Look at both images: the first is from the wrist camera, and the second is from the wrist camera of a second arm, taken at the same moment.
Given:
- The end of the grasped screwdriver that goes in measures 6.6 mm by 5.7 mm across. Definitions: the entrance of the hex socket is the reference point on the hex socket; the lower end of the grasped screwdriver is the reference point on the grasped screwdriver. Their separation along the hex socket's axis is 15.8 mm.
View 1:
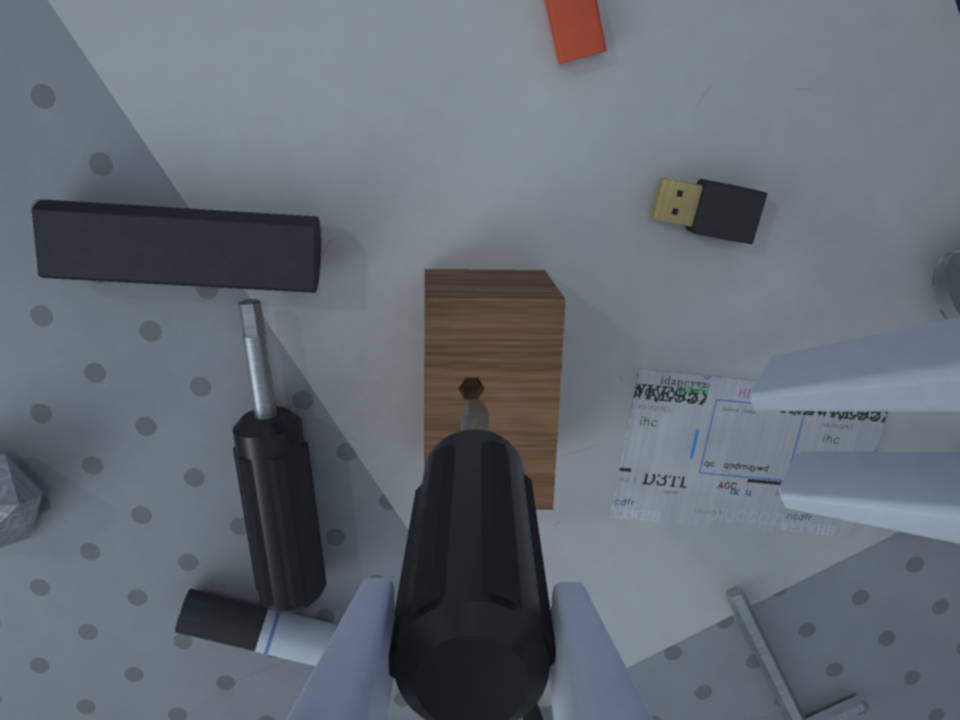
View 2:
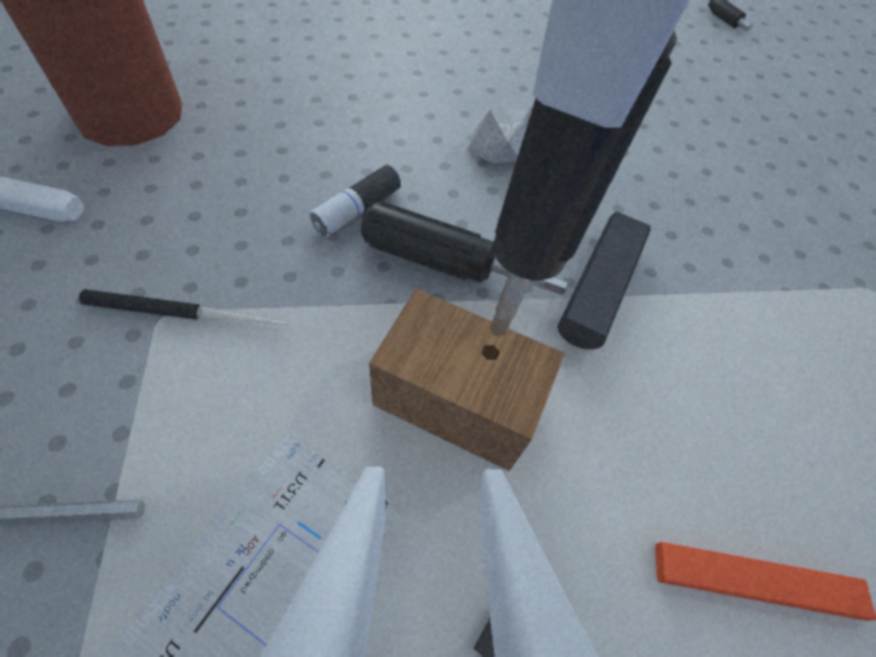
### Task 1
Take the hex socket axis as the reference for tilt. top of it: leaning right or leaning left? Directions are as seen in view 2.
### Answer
right
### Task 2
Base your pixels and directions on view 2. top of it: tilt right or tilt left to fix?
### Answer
left
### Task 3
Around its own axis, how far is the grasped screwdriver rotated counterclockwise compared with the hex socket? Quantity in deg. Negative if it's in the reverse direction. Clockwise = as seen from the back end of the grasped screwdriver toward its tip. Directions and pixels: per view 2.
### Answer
0
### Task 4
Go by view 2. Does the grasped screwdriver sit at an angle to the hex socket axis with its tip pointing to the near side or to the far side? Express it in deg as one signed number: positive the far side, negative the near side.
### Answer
-4
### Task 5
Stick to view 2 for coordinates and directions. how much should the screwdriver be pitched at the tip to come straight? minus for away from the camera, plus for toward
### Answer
-4°
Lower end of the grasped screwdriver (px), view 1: (475, 410)
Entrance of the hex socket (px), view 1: (471, 388)
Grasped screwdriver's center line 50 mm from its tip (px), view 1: (474, 503)
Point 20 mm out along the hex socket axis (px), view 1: (476, 417)
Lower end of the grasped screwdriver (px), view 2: (498, 329)
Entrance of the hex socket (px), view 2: (490, 352)
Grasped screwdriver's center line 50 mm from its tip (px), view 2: (542, 219)
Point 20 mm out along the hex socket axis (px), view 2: (500, 322)
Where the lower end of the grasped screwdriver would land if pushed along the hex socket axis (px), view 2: (490, 352)
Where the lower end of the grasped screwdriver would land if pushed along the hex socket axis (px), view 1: (471, 388)
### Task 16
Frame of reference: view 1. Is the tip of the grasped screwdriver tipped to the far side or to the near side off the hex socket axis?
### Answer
Far side
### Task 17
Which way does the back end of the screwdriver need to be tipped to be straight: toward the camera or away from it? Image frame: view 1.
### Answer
The back end needs to be tipped away from the camera.
